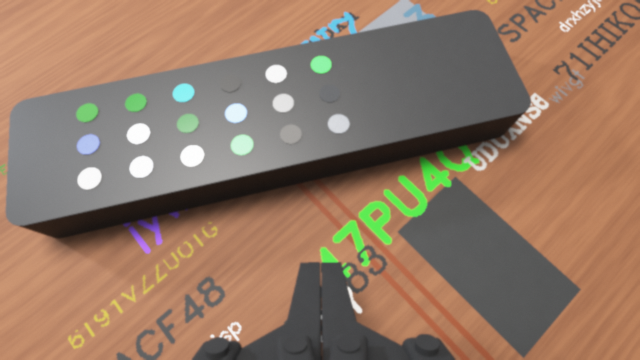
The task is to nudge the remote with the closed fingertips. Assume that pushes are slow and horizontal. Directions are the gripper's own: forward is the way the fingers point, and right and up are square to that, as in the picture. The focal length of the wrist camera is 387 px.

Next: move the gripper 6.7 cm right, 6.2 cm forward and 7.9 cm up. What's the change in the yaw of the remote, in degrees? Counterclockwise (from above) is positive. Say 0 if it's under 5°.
23

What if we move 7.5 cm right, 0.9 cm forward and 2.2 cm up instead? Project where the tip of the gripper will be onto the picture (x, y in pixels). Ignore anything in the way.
(572, 209)

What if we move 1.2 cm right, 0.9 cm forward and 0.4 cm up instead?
(360, 265)

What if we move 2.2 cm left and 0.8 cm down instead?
(249, 320)

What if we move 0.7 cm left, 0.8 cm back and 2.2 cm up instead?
(293, 238)

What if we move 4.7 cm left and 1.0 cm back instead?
(146, 320)

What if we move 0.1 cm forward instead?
(321, 293)
